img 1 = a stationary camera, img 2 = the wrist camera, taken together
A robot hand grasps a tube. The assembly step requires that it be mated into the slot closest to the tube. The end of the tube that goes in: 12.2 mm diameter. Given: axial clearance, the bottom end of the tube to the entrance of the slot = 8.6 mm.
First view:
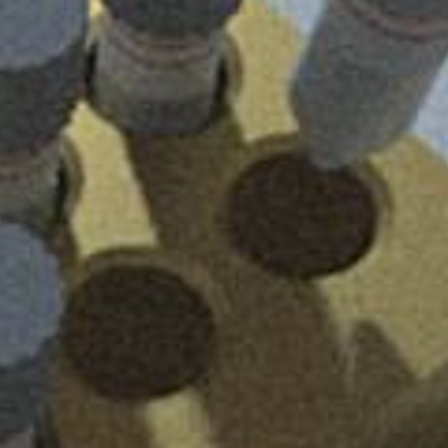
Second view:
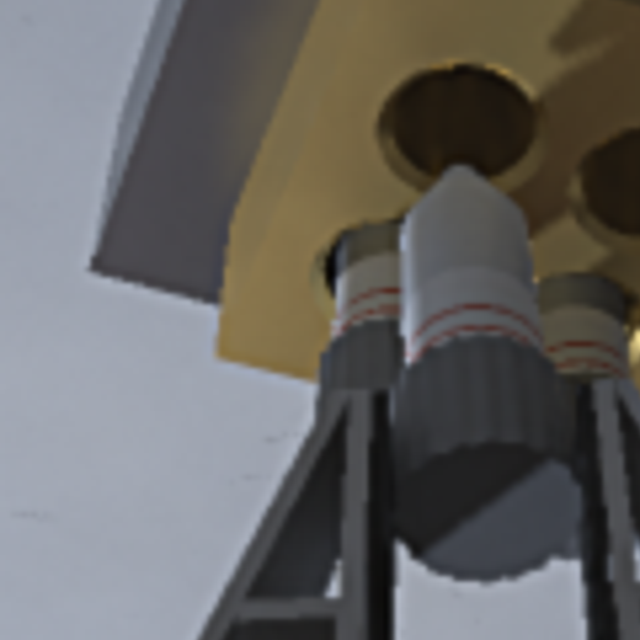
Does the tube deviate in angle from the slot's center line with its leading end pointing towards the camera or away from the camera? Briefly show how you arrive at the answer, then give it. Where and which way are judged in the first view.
If it were straight, the tube would be seen about 36° from end-on
It's seen about 33° from end-on
Its rear end leans 36 - 33 = 3° towards the camera, so its leading end points away from the camera
Answer: away

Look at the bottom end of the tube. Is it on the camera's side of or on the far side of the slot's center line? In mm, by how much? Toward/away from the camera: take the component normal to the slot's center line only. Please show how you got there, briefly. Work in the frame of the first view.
The first view: leading end at (325, 156), slot at (304, 206)
The second view: leading end at (459, 178), slot at (464, 133)
Let g be the gap along the axis, d the offset away from the first view's camera, and s the offset to the right in the first view
s ≈ 0.8 mm
In the first view it looks 5.2 mm out along the axis: 0.56 g + 0.83 d = 5.2
In the second view it looks -0.6 mm across the axis (right is positive): -0.98 d - 0.2 s = -0.6
Solving: g = 8.6 mm, d = 0.4 mm
Answer: 0.4 mm to the far side

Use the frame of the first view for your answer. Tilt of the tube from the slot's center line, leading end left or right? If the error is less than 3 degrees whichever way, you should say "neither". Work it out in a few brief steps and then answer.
Leading end at (325, 156)
20 mm back along its center line: (375, 46)
If it were straight, that would be at (357, 31)
The difference has a component of 21.0 px right
At about 11.35 px/mm, that's 21.0 / 11.35 = 1.9 mm
Its rear end leans asin(1.9 / 20) = 5° that way, so its leading end points left
Answer: left

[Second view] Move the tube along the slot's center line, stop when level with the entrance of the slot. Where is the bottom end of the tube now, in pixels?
(458, 128)

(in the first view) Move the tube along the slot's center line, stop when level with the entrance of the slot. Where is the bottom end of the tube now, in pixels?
(313, 204)
